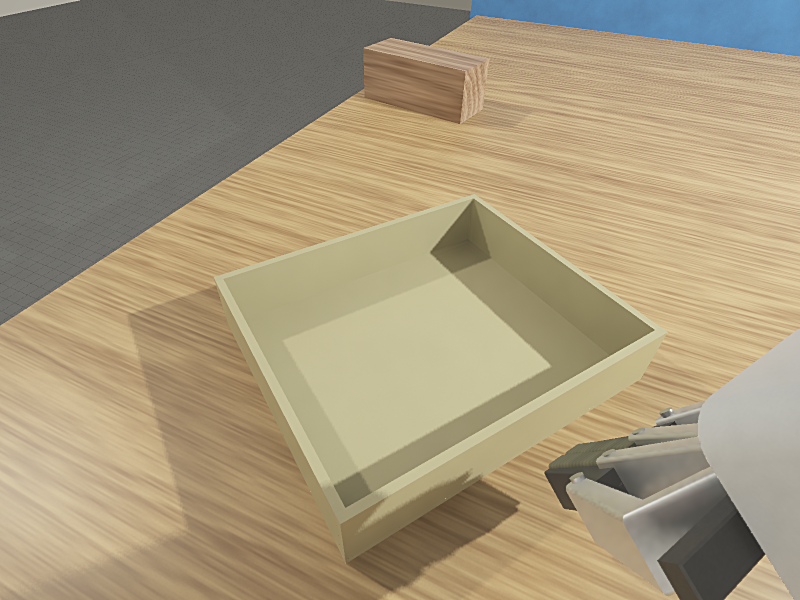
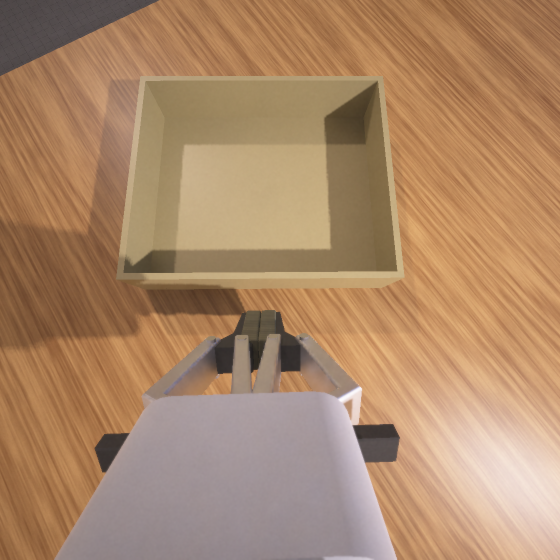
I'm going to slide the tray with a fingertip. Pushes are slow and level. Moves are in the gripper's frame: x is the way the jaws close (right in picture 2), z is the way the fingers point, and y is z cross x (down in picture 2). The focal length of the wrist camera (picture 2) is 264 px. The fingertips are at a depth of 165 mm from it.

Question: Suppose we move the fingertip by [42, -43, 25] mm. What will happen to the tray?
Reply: It slides, and turns counterclockwise by about 15° (seen from above).
